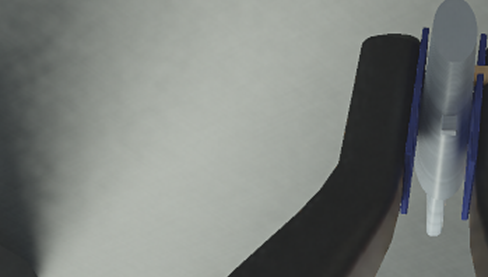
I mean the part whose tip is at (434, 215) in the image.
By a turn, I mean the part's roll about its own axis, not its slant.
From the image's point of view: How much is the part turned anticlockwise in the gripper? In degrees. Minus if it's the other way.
5
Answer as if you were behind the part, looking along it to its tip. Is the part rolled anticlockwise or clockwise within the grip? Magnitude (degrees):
anticlockwise, 5°
